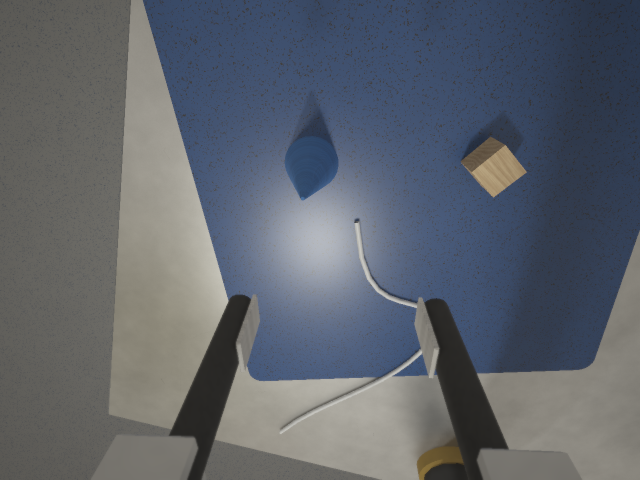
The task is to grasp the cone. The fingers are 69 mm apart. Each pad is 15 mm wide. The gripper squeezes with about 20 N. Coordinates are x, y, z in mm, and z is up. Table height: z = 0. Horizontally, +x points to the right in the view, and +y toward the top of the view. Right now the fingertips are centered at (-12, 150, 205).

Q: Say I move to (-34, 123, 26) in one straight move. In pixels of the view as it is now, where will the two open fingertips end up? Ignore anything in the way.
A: (276, 205) and (351, 206)

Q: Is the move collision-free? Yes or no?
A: Yes
